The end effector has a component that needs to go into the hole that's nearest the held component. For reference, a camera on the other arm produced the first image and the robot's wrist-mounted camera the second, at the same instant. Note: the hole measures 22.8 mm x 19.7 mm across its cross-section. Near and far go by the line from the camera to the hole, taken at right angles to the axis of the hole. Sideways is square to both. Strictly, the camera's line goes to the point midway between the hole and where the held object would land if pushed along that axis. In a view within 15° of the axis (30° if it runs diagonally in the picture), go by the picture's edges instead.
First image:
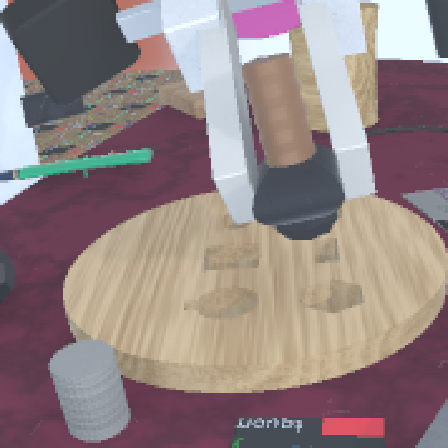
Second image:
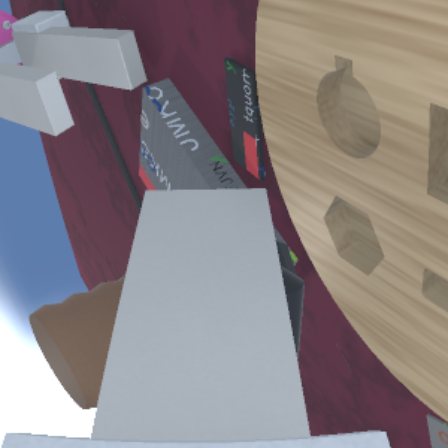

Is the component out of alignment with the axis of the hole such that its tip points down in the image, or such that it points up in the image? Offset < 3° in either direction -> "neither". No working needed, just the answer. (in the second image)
neither
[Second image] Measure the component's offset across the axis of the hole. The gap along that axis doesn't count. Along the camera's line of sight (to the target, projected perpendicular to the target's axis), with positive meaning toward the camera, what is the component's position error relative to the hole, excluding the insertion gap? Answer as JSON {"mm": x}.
{"mm": 3.6}
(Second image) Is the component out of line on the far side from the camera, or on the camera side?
On the camera side, 3.6 mm.
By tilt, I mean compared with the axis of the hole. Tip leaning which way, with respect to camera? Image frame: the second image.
Away from the camera.
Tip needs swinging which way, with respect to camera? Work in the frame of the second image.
Toward the camera.
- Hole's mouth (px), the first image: (331, 295)
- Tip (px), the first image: (310, 232)
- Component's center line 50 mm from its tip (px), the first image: (269, 73)
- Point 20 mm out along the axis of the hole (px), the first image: (329, 239)
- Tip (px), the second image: (275, 259)
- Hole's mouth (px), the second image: (352, 236)
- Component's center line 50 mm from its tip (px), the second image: (76, 351)
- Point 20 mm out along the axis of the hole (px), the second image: (290, 273)
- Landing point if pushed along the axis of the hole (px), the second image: (349, 217)
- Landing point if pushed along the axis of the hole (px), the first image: (314, 297)
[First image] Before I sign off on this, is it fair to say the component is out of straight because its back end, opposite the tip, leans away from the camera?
Yes
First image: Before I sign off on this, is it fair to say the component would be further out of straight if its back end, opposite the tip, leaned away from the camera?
Yes
